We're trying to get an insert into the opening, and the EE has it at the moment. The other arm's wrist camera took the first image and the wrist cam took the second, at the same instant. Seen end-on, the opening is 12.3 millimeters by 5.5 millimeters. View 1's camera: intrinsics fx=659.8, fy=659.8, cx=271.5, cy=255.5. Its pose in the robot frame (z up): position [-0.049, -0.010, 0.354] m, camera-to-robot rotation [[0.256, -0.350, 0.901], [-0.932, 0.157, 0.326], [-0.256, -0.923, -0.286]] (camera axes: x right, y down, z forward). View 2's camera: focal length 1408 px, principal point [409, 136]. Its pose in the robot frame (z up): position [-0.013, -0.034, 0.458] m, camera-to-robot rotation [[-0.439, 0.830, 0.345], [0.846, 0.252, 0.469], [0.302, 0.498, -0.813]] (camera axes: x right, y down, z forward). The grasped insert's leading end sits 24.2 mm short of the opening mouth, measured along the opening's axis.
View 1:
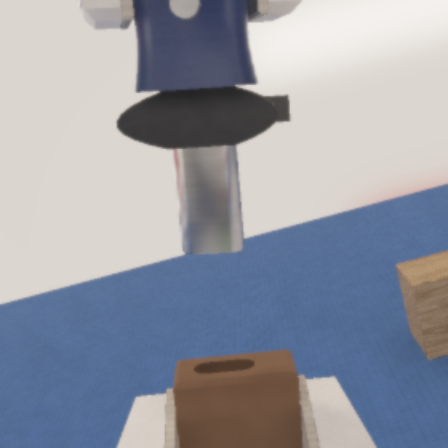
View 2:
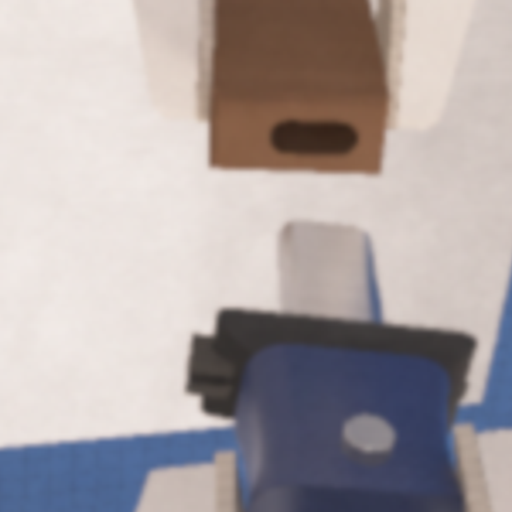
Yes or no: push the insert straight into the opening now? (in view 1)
No. Roll the insert 6° anticlockwise, as seen from its back end. Then slide it straight in.
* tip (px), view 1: [213, 250]
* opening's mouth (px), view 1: [224, 366]
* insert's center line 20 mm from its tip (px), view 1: [203, 145]
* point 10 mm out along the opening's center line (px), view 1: [219, 319]
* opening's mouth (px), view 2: [313, 138]
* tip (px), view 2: [324, 239]
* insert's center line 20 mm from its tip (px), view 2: [335, 343]
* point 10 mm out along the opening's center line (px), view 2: [318, 177]
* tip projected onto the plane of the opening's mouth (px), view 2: [313, 137]
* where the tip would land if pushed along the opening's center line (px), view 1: [224, 366]
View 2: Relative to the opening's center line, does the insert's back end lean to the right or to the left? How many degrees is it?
0°
